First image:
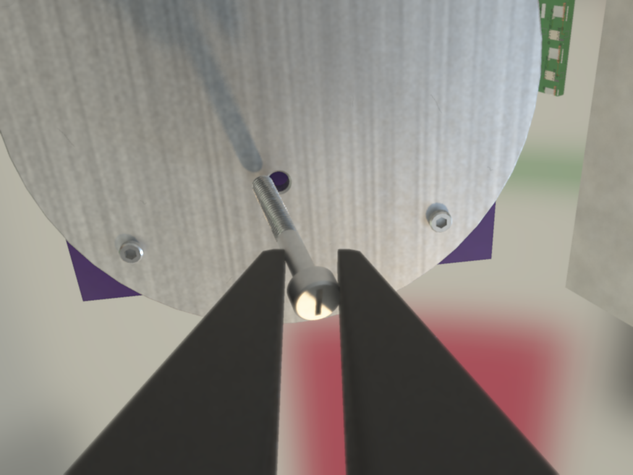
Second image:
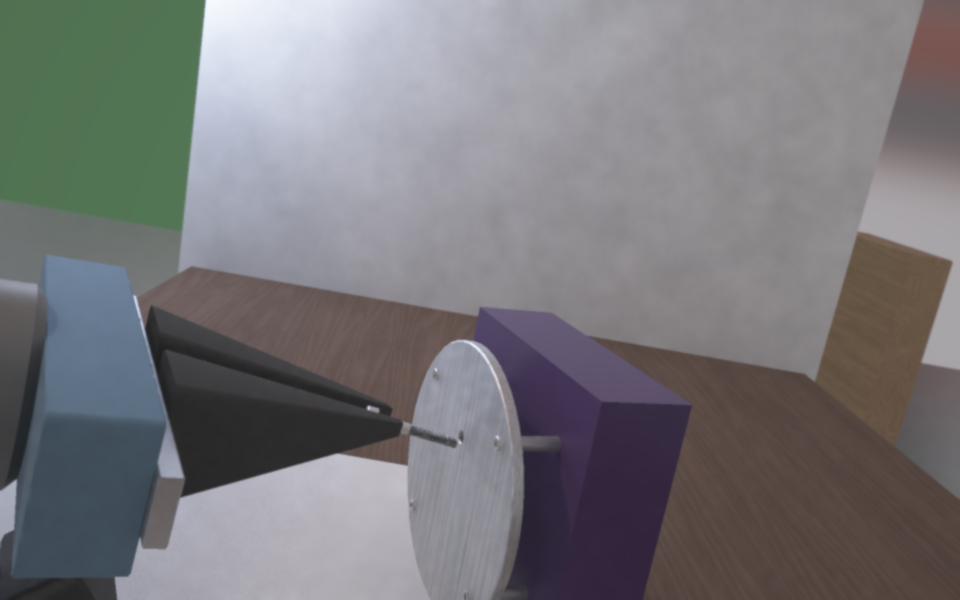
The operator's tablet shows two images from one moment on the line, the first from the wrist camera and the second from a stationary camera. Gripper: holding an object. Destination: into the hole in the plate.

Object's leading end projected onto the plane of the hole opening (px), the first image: (261,178)
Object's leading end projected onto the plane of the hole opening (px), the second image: (463,443)
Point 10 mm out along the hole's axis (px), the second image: (434,436)
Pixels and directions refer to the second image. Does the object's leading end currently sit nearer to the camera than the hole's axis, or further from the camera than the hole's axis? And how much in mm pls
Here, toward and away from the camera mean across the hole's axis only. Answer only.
2.4 mm nearer
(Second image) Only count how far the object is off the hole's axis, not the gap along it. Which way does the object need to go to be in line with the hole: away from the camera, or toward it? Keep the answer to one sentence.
It needs to go away from the camera.
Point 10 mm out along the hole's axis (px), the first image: (281,203)
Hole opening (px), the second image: (460,436)
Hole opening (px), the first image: (278,182)
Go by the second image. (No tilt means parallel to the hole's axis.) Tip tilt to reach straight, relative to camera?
7° away from the camera.
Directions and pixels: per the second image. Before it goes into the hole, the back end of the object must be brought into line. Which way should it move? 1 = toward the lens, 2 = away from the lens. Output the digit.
1
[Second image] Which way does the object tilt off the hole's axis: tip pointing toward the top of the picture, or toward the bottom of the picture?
Down
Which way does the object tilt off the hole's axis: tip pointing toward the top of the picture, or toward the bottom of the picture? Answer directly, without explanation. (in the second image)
Down
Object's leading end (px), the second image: (456,443)
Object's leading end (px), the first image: (261,183)
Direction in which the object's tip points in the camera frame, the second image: [0.92, 0.31, 0.24]
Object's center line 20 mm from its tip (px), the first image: (292,247)
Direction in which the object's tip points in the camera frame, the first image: [-0.31, -0.58, 0.76]
